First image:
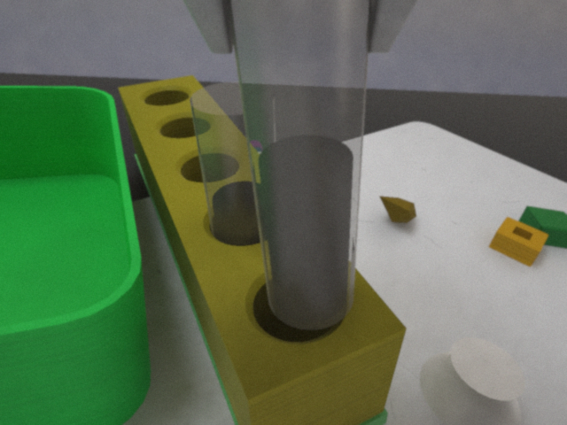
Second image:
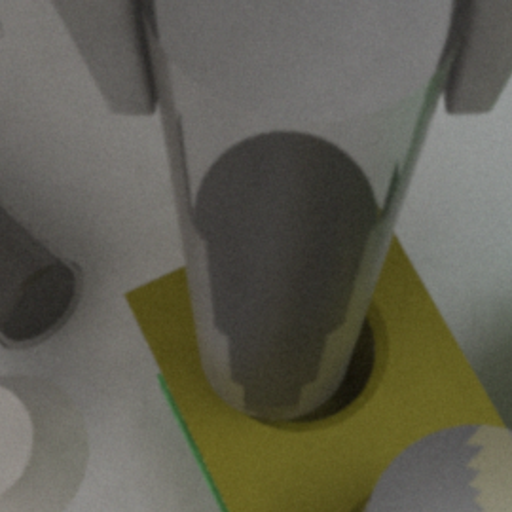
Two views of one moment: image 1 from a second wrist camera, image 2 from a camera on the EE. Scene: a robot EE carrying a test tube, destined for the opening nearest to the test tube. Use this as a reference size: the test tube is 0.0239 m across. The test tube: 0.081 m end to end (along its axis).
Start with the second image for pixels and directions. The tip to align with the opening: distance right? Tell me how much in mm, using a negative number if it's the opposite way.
4.1
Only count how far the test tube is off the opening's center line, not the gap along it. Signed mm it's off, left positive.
4.1 mm
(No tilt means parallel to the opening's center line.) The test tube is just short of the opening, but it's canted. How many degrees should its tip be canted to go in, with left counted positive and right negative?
-2.9°
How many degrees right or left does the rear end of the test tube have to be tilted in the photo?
2.9° left.
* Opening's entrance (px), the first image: [296, 300]
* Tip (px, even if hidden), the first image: [310, 296]
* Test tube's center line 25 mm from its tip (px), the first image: [308, 229]
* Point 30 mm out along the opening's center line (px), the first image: [296, 217]
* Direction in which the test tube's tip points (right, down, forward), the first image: [0.06, 0.78, 0.62]
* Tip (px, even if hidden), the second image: [274, 349]
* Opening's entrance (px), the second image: [300, 345]
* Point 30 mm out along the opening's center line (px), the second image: [301, 266]
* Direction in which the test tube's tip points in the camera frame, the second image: [-0.03, 0.21, 0.98]
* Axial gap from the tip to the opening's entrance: 0.7 mm
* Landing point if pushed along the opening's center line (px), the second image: [274, 350]
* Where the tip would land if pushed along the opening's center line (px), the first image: [310, 298]
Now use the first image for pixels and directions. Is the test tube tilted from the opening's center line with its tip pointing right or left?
Right
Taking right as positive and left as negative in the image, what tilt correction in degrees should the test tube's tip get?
-2.9°
